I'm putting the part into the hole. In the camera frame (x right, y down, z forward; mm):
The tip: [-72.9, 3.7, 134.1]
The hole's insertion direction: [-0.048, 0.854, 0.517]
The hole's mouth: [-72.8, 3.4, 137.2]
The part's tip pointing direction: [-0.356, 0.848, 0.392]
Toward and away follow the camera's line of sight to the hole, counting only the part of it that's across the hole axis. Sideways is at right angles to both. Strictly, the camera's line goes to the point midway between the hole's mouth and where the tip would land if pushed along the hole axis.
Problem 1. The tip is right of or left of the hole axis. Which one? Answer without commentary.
Left
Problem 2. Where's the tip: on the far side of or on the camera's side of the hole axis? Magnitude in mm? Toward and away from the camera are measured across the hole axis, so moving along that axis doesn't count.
Camera's side, 2.3 mm
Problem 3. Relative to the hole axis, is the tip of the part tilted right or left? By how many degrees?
Left, 19 degrees
